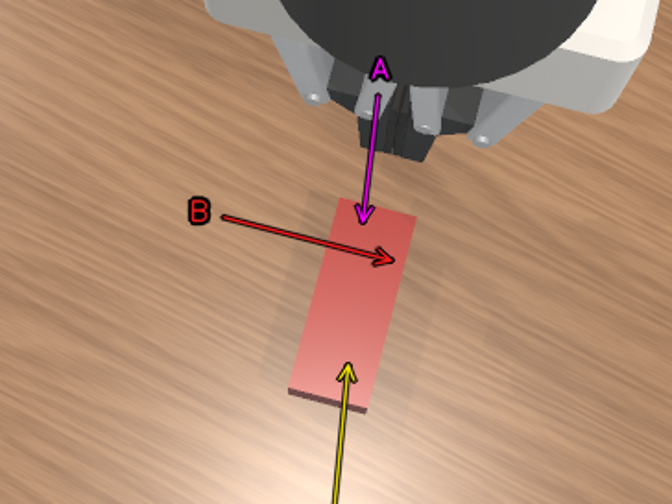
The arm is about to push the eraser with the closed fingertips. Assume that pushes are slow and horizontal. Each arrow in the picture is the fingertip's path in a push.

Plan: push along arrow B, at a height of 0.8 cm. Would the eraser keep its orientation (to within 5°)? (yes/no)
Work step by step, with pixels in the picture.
The push goes from (223, 217) to (390, 260).
In the picture, it goes mostly right.
The center of mass is at (352, 305).
The push's line passes above the center of mass.
Pushing right, above the center of mass, turns it clockwise.
Answer: no
